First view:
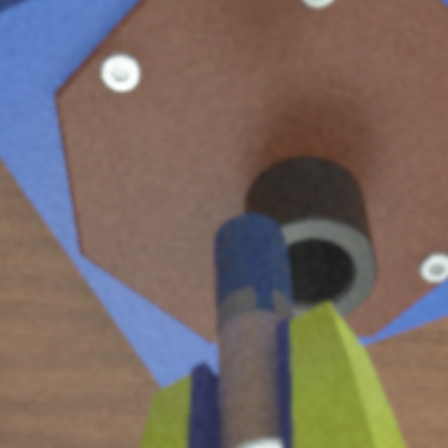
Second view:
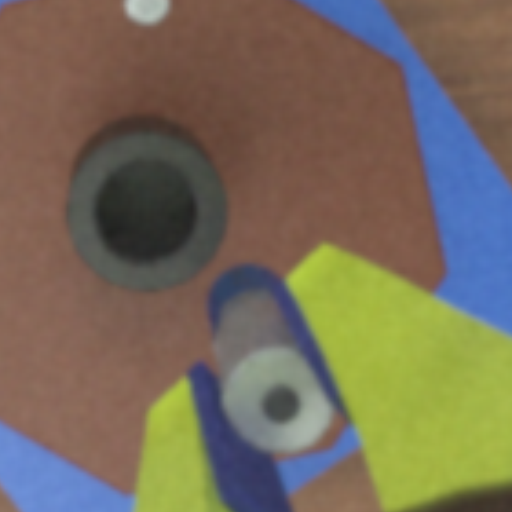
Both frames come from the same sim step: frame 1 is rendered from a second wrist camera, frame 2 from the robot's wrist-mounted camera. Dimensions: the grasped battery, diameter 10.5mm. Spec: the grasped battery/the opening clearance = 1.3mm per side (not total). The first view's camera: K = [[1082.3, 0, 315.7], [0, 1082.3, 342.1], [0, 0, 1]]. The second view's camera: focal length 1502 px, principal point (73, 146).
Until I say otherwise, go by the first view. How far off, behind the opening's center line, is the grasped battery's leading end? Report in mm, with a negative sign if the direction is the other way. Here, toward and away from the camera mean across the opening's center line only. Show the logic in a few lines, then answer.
Tip at (249, 241), opening at (311, 274)
Gap along the axis ≈ 8.3 mm
Pushed straight in, it lands at (248, 210)
Its miss has a component of 69.5 px toward the viewer
Scale that way ≈ 5.33 px/mm
Offset = 69.5 / 5.33 = 13.0 mm
So: -13.0
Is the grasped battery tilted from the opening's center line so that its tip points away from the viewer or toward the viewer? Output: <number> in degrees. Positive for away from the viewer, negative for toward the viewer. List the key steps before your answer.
Tip at (249, 241)
30 mm back along its center line: (260, 386)
If it were straight, that would be at (255, 379)
The difference has a component of 7.7 px away from the viewer
At about 5.99 px/mm, that's 7.7 / 5.99 = 1.3 mm
Its rear end leans asin(1.3 / 30) = 2° that way, so its tip points toward the viewer
So: -2
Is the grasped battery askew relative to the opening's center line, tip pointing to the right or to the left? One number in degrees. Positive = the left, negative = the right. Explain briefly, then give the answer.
Tip at (249, 241)
30 mm back along its center line: (260, 386)
If it were straight, that would be at (255, 379)
The difference has a component of 4.4 px to the right
At about 8.06 px/mm, that's 4.4 / 8.06 = 0.5 mm
Its rear end leans asin(0.5 / 30) = 1° that way, so its tip points to the left
So: +1
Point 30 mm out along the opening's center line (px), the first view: (327, 404)
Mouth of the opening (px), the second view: (147, 213)
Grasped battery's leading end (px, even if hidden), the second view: (248, 304)
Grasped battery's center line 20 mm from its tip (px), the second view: (261, 342)
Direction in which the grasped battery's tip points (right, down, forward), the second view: [0.05, -0.11, 0.99]
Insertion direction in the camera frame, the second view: [0.02, -0.14, 0.99]
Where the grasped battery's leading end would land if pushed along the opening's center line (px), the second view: (242, 288)
